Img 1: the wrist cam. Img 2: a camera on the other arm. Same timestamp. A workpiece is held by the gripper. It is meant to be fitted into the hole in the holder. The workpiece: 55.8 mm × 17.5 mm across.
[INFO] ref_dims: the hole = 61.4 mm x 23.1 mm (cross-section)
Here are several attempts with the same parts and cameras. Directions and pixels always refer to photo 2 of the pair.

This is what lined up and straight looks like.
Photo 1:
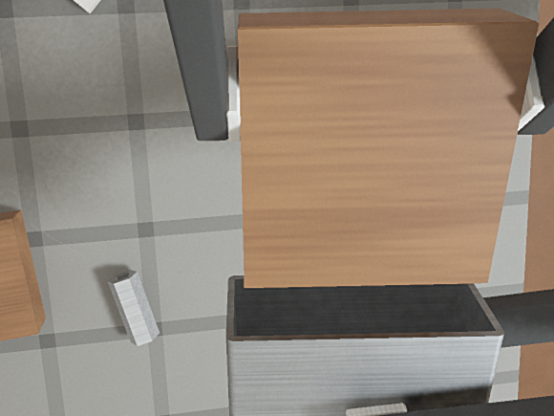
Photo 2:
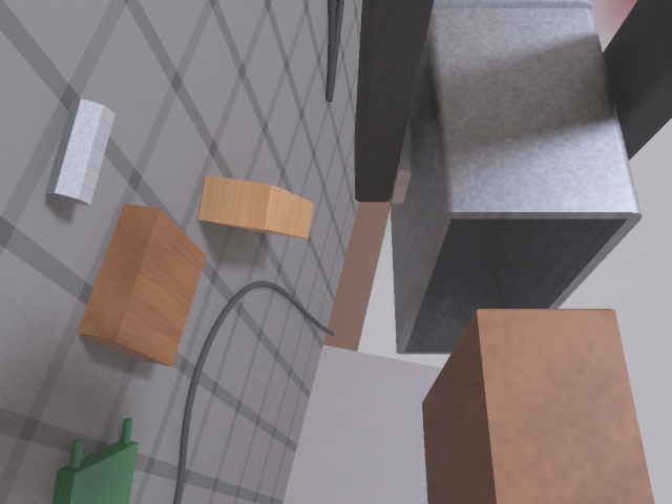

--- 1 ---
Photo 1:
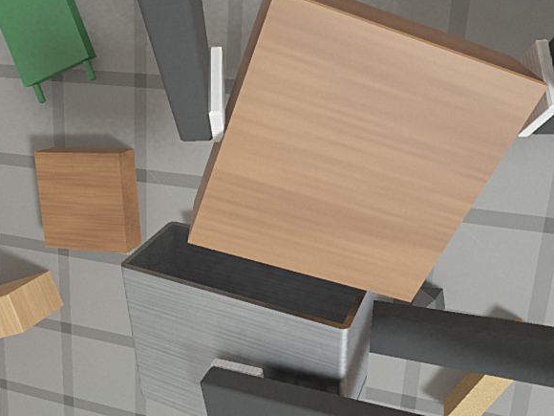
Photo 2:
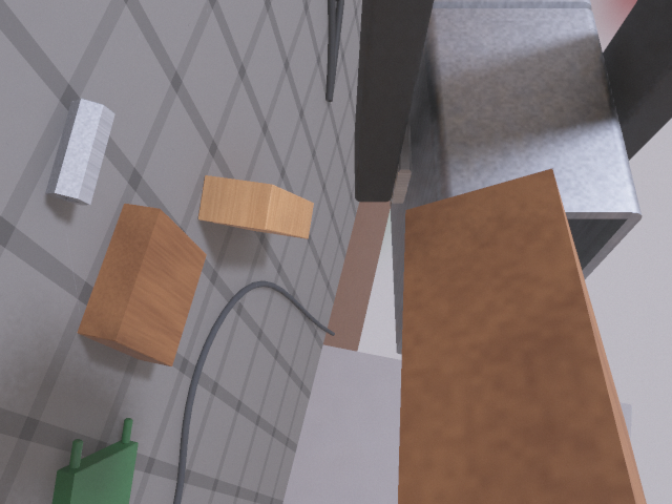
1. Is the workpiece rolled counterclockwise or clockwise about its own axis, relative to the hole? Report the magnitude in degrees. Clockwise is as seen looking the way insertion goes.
counterclockwise, 26°
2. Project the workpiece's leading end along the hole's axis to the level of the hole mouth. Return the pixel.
(522, 265)

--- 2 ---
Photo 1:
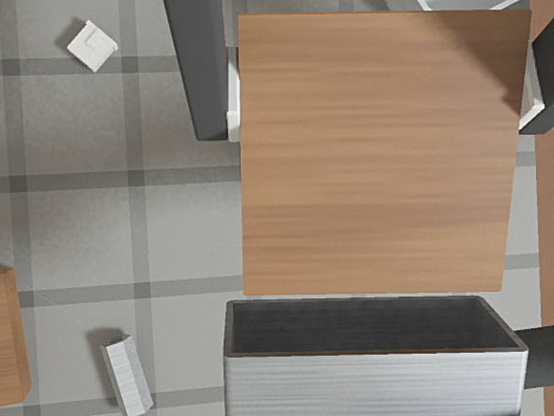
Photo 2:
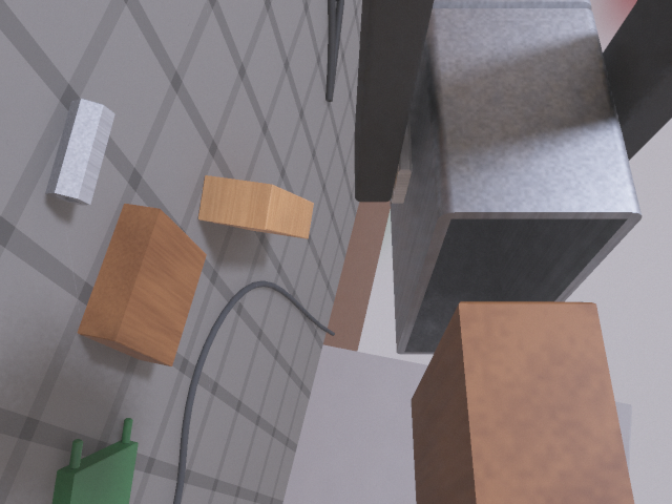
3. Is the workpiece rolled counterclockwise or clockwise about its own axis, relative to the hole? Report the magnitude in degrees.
0°
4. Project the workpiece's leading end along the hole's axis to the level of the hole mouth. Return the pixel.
(475, 302)
